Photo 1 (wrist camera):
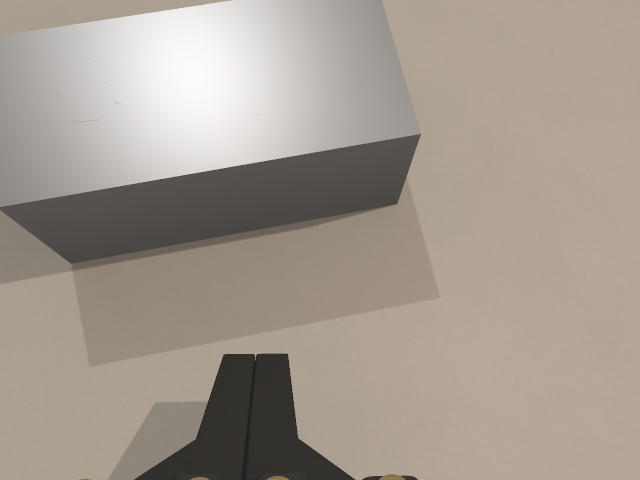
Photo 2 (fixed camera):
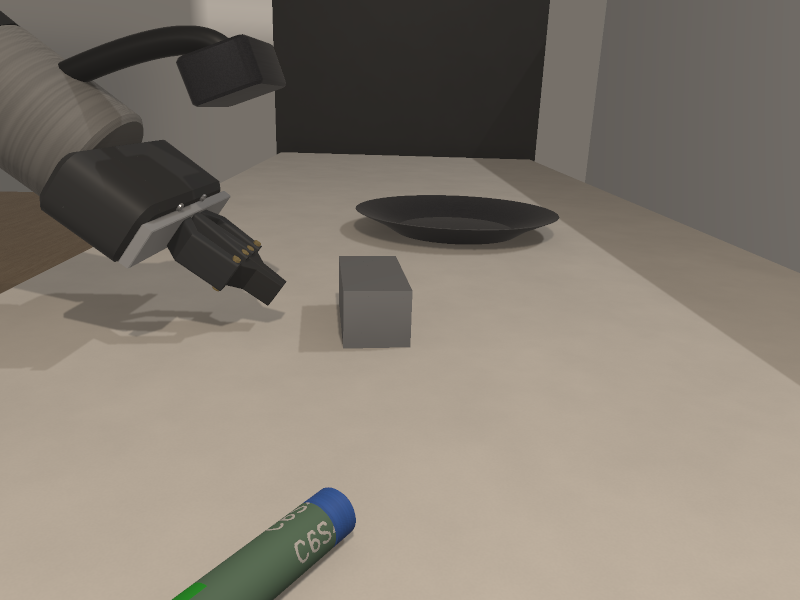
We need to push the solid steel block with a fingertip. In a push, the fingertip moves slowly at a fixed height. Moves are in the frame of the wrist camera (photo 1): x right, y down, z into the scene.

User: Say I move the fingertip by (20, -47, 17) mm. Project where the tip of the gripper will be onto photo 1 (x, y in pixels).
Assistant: (363, 140)

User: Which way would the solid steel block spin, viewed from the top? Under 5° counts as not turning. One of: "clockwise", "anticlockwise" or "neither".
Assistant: anticlockwise

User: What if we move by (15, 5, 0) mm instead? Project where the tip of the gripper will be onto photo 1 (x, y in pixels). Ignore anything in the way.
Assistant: (339, 412)

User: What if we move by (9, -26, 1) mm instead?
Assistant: (310, 237)
